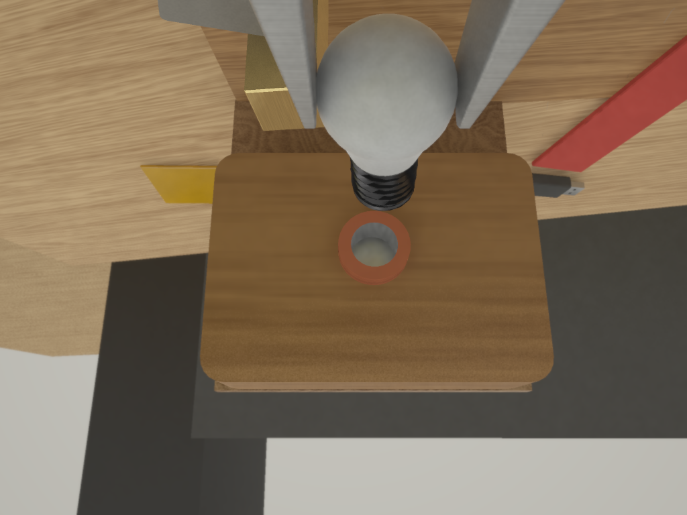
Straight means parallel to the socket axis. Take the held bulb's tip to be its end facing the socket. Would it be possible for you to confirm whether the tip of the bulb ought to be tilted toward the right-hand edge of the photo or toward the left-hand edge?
It ought to be tilted toward the left-hand edge.
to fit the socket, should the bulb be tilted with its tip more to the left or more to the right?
left
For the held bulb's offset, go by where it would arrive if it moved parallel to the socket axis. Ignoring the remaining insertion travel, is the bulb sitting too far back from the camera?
No.
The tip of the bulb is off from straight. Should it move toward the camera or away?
away
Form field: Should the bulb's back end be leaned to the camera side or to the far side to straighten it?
The back end should be leaned 7° to the camera side.
